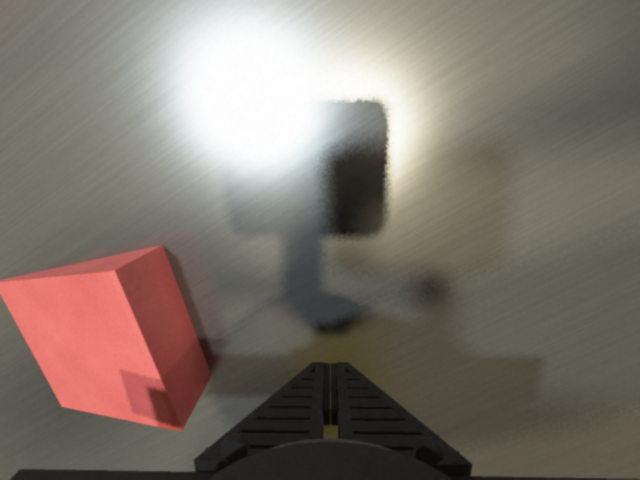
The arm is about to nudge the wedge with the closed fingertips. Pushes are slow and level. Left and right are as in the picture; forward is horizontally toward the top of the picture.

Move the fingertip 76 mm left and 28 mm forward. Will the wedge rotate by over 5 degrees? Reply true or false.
true

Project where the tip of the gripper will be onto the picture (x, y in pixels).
(100, 292)

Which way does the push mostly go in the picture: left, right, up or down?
left

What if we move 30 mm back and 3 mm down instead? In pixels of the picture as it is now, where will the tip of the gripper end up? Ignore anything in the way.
(329, 430)
